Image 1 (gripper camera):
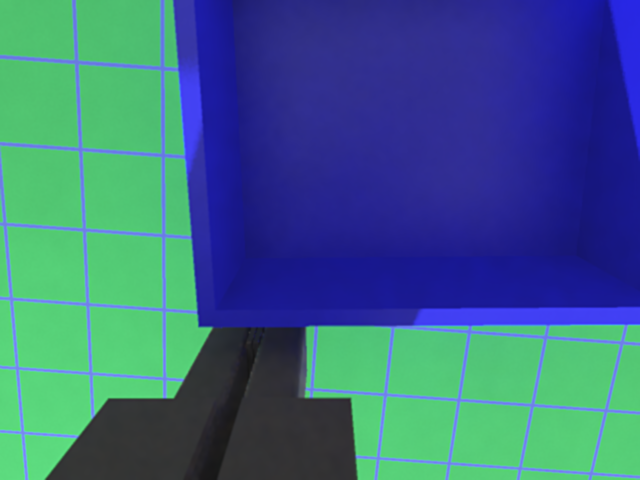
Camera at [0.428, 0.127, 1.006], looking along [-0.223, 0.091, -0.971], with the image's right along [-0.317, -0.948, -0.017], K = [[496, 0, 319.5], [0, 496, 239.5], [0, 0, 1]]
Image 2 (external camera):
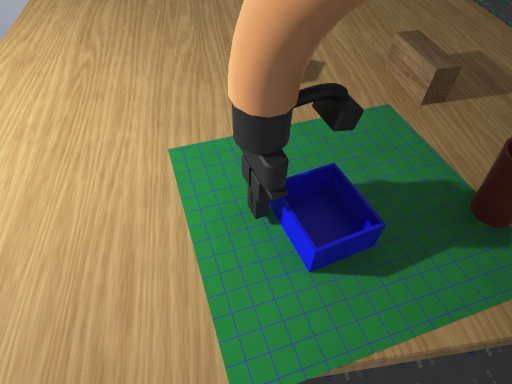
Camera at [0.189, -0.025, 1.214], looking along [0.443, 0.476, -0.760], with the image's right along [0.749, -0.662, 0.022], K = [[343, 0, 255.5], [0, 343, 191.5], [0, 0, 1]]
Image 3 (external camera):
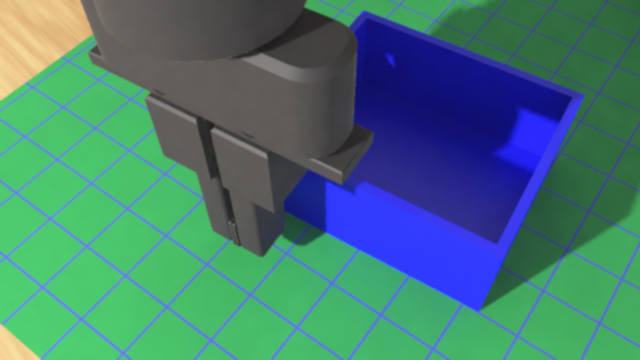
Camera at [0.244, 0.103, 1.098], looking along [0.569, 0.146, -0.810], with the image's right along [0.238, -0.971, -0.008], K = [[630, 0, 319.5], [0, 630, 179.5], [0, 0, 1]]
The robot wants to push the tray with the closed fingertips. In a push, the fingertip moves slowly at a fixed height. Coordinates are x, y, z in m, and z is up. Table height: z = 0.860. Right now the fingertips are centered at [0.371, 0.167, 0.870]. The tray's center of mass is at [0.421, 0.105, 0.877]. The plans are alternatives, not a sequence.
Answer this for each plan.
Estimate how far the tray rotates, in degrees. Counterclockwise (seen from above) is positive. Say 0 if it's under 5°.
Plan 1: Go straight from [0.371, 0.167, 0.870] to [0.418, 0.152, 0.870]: -19
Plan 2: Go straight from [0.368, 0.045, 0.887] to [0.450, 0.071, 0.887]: 22
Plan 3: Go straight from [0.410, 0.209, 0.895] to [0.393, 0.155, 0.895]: 12
